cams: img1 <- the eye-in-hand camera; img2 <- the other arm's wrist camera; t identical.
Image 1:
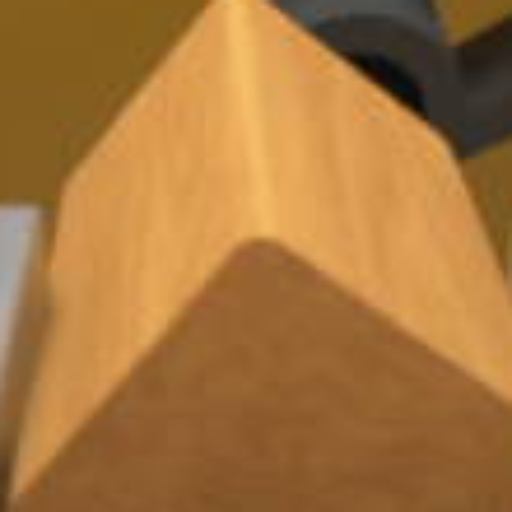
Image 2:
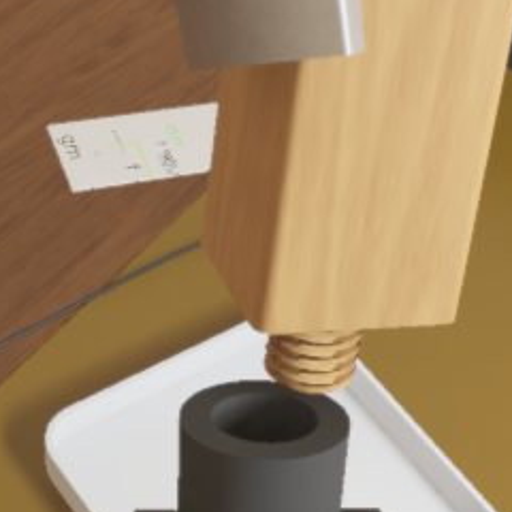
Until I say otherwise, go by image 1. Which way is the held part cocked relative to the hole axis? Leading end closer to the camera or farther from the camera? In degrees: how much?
6° farther

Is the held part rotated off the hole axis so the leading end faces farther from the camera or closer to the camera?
farther

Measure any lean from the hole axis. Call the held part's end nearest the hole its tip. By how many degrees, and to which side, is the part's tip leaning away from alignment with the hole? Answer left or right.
3 degrees, left

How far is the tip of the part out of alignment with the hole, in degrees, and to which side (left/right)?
3 degrees, left
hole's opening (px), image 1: (359, 117)
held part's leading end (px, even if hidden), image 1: (252, 129)
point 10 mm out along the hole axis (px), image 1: (364, 149)
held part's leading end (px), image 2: (308, 370)
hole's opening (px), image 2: (264, 417)
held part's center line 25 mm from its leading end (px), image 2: (330, 231)
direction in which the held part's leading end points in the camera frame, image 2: [-0.09, 0.79, 0.61]
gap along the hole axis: 3.2 mm
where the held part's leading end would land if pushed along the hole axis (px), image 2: (306, 387)
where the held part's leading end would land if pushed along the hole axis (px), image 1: (252, 119)

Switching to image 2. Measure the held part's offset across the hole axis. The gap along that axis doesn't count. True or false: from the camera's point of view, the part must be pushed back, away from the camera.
False
